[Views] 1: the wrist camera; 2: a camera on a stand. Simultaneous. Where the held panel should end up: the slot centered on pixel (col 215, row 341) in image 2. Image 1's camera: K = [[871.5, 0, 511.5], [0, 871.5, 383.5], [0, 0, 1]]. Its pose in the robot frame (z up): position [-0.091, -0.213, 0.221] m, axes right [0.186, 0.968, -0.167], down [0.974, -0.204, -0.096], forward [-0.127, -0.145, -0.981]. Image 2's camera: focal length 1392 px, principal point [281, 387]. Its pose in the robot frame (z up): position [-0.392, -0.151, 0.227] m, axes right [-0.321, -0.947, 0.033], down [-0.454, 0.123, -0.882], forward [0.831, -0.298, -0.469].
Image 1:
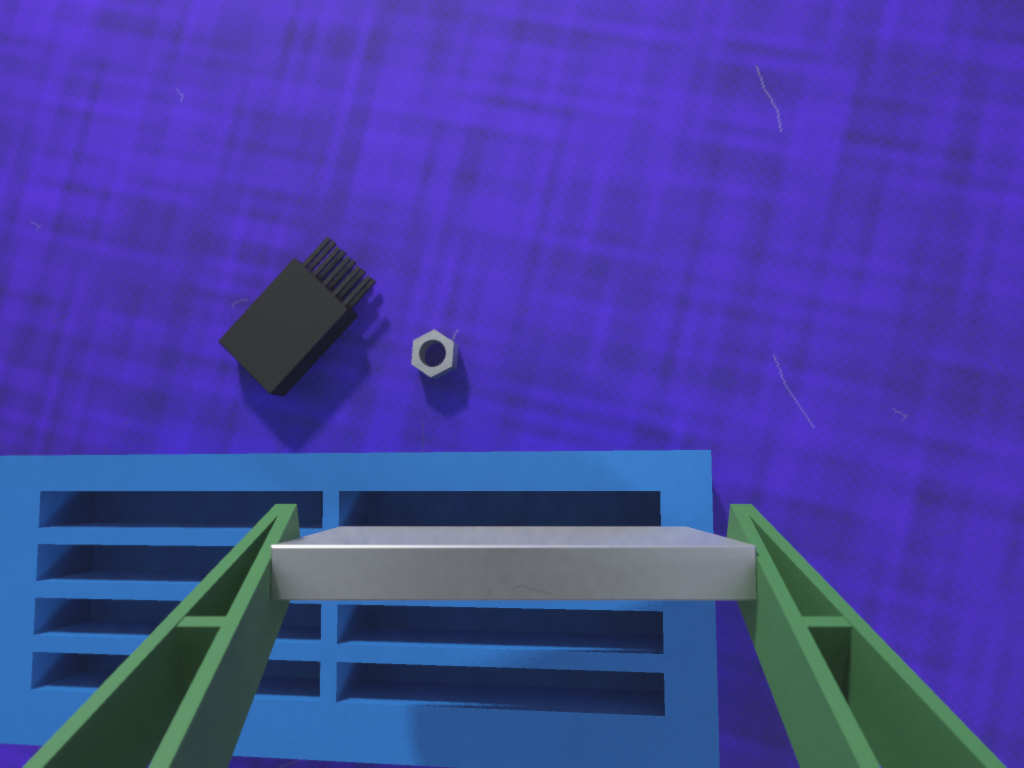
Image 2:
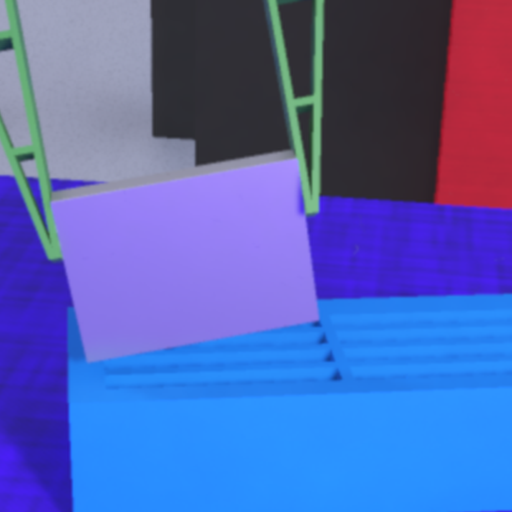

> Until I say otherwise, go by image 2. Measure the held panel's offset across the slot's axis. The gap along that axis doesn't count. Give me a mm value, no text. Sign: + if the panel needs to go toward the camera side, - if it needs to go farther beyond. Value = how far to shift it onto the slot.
-16.2

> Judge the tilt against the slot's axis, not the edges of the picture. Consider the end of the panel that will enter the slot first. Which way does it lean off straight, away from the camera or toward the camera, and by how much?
Away from the camera, 2°

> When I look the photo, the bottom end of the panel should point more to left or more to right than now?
left

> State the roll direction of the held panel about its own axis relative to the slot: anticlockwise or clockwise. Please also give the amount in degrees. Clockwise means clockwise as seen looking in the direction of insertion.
0°

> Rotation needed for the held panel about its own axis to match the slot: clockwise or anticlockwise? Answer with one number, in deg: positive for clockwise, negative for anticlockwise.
0

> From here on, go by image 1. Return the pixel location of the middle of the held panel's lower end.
[513, 545]

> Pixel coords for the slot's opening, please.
[495, 628]

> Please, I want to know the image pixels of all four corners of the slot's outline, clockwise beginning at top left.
[337, 604], [662, 611], [663, 654], [336, 644]

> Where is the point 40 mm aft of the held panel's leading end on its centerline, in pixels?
[513, 569]

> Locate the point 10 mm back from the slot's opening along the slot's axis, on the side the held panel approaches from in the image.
[484, 638]

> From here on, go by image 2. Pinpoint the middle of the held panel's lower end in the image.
[202, 336]

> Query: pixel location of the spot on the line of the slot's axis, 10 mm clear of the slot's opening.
[216, 307]

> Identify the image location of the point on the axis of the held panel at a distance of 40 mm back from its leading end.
[176, 191]

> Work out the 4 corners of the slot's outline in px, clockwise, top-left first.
[102, 339], [324, 331], [328, 343], [103, 351]

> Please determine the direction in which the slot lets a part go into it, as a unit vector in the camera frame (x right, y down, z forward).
[-0.03, 0.88, 0.47]

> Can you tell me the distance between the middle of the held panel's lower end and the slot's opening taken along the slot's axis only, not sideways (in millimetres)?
9.4 mm

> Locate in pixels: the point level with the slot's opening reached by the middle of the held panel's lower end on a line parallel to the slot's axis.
[202, 368]

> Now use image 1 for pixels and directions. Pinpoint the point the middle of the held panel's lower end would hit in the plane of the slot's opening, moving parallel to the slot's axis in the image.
[521, 541]

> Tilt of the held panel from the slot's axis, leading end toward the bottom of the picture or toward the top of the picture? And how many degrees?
down, 1°

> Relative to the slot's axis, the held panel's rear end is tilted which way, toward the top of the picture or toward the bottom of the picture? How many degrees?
up, 1°
